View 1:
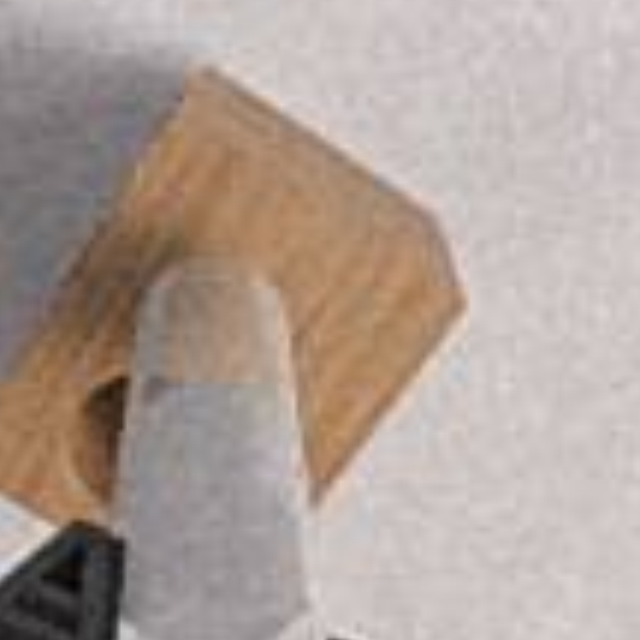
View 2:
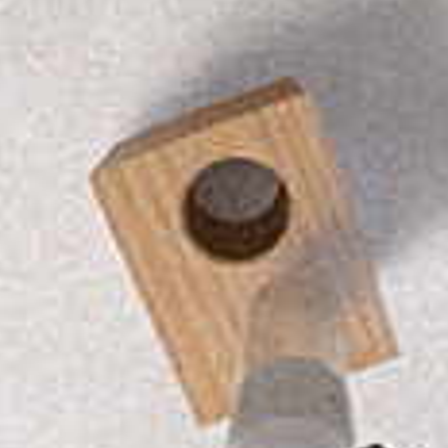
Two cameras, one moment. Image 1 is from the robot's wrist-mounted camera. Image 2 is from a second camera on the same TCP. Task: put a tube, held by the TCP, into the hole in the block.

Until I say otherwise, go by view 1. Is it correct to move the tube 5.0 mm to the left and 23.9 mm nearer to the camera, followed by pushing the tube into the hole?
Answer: Not yet. That move goes the wrong way. Tilt the tube's tail end 4.2 degrees to the left, pivoting on its leading end. Shift the tube 5.0 mm to the left and 23.9 mm further from the camera. Then slide it straight in.
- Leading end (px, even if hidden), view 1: [212, 324]
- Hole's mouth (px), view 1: [142, 449]
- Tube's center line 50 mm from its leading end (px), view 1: [210, 487]
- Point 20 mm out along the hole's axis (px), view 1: [126, 505]
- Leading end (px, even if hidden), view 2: [292, 319]
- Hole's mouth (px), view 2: [237, 210]
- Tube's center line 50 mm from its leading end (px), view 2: [291, 424]
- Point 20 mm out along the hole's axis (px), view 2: [239, 231]
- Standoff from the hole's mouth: 9.0 mm
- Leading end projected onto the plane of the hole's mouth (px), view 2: [289, 306]
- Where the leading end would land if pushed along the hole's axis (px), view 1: [216, 305]

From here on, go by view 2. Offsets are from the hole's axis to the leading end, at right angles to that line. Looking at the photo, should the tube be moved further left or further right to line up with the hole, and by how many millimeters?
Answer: Further left, 10.6 mm

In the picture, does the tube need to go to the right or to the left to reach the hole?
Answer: It needs to go to the left.

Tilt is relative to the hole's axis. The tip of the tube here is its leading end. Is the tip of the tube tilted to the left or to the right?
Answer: The tip is tilted to the right.
